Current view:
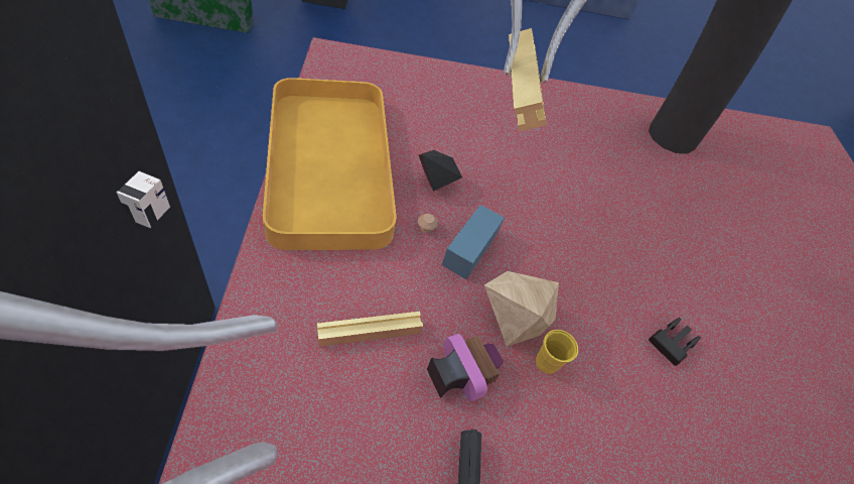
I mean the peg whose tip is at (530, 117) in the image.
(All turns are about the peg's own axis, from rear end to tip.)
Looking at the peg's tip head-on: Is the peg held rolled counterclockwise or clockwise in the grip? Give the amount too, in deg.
28 degrees counterclockwise
